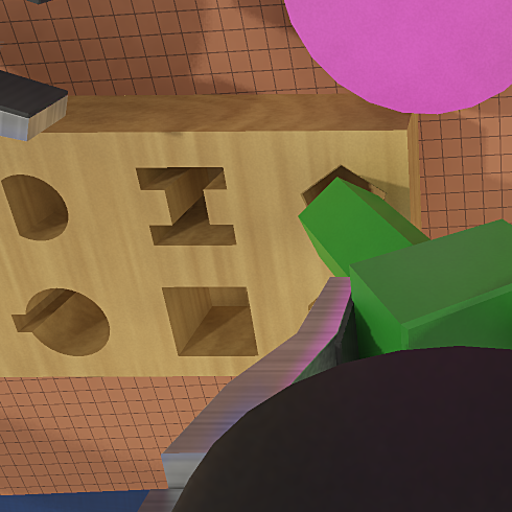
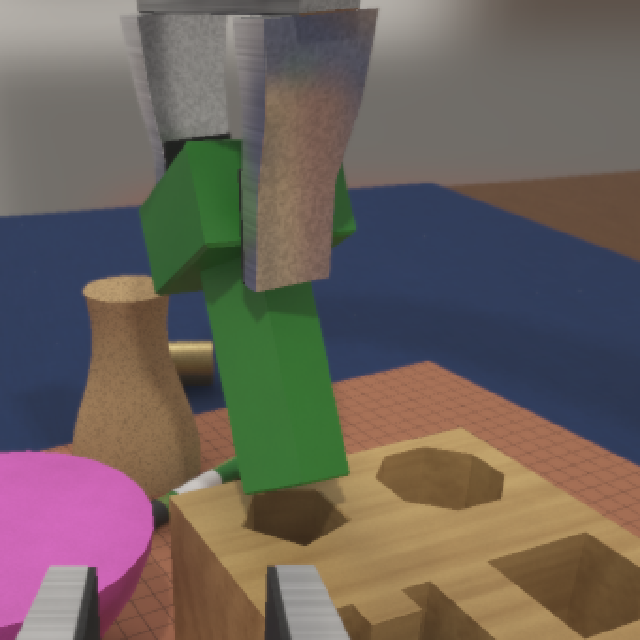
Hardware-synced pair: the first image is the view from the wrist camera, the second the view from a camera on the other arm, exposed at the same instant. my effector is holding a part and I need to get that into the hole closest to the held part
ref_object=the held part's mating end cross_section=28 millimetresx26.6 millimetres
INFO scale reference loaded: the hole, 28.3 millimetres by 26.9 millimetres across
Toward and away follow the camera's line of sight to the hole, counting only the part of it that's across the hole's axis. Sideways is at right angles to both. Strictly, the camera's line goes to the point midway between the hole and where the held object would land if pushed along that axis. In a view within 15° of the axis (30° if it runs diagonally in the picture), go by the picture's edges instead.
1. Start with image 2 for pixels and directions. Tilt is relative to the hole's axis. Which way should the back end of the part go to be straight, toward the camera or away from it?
Toward the camera, by 29.6°.
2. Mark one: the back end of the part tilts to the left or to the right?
left
